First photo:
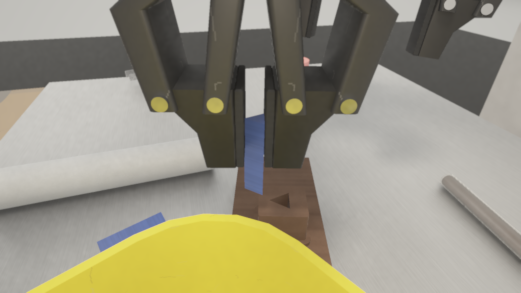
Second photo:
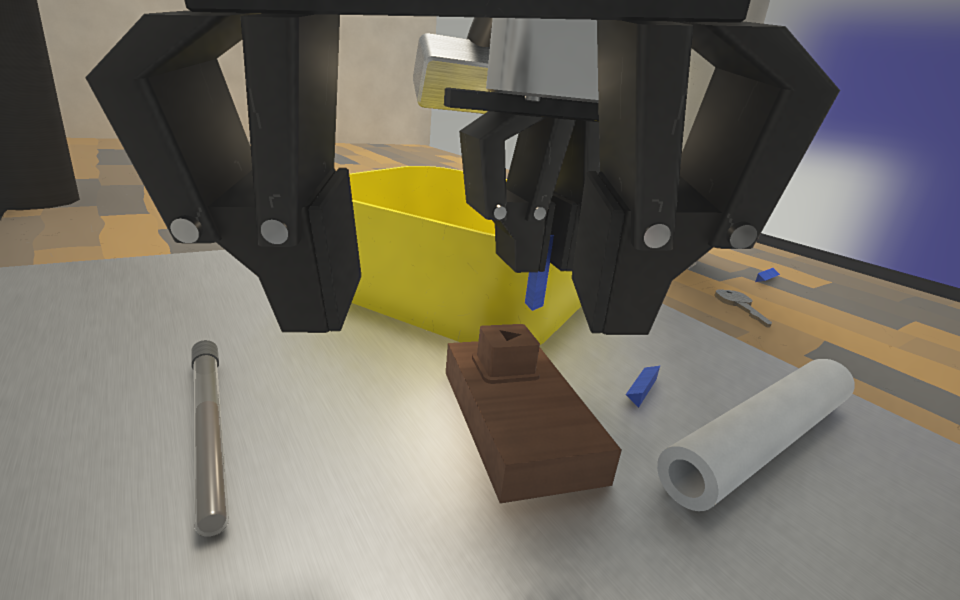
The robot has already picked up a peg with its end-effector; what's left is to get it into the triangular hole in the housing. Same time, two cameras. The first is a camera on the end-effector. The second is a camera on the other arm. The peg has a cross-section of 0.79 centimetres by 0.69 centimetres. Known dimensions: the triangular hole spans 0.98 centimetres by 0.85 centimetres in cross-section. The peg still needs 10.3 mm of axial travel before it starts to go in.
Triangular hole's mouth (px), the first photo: (282, 200)
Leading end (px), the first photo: (256, 188)
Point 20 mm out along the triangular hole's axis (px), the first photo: (285, 161)
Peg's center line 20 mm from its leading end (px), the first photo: (257, 144)
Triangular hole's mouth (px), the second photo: (509, 335)
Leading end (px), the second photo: (533, 306)
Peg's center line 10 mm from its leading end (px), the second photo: (536, 284)
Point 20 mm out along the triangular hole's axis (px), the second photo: (515, 290)
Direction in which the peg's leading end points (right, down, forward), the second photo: [-0.09, 0.92, 0.39]
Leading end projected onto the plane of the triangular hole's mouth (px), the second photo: (530, 328)
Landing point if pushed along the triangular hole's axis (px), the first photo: (256, 207)

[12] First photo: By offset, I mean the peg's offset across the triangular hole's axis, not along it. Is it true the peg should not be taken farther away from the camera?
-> No

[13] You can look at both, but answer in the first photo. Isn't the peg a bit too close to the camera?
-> Yes

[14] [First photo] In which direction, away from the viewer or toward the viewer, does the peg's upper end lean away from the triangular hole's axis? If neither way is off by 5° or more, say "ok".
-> ok
